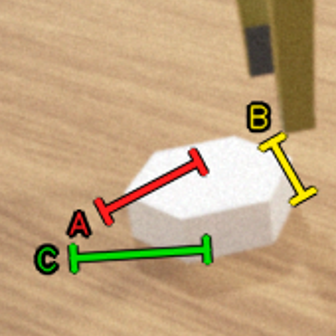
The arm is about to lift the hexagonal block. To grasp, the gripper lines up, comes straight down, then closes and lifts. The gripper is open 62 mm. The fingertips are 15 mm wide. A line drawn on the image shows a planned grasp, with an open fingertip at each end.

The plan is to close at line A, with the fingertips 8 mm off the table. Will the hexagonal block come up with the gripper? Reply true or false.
false
